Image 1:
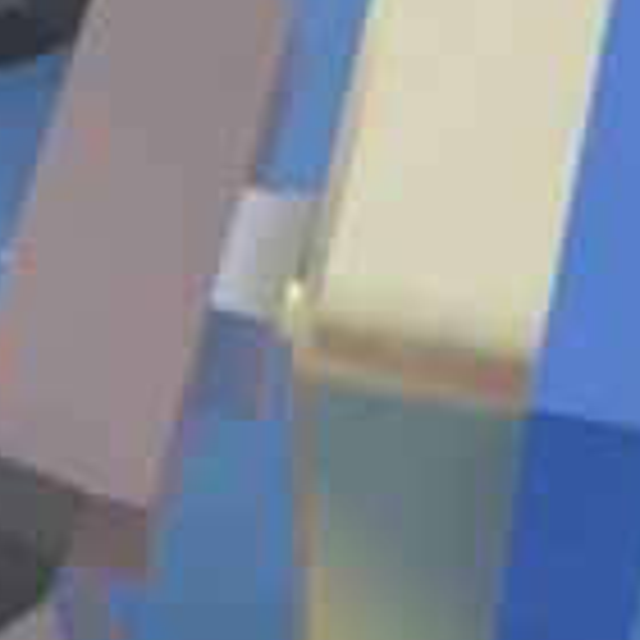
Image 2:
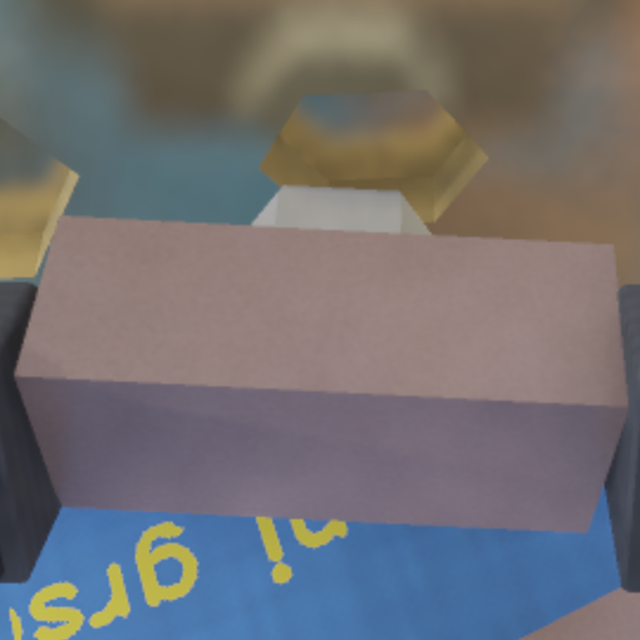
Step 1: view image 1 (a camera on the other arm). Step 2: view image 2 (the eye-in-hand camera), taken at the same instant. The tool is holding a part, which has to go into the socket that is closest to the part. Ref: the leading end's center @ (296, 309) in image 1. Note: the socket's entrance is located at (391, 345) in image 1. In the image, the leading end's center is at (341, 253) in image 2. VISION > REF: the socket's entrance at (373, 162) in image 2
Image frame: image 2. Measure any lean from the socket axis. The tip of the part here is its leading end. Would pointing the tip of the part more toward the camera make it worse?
No
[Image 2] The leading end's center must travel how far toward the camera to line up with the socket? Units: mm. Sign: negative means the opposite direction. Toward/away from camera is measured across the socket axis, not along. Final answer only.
3.7
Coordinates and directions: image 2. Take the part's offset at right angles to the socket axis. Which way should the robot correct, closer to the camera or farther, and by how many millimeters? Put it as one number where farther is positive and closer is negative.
-3.7 mm
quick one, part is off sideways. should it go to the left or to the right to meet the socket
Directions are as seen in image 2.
to the right
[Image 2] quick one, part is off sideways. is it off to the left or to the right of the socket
to the left
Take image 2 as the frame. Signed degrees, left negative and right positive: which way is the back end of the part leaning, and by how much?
-2°
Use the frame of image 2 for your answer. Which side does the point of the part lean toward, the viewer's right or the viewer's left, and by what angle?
The viewer's right, 2°
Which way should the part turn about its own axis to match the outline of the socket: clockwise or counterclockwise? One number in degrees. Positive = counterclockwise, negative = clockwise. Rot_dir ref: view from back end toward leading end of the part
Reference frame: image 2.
6
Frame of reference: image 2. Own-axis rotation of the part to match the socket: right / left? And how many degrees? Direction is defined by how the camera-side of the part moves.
6 deg left
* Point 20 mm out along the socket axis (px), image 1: (199, 309)
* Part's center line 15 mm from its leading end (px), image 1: (155, 273)
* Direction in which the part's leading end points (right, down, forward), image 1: [0.97, 0.25, -0.01]
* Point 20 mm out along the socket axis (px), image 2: (371, 301)
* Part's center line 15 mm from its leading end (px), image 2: (332, 358)
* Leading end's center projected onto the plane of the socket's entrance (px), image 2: (343, 182)
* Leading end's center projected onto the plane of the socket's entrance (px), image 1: (398, 328)
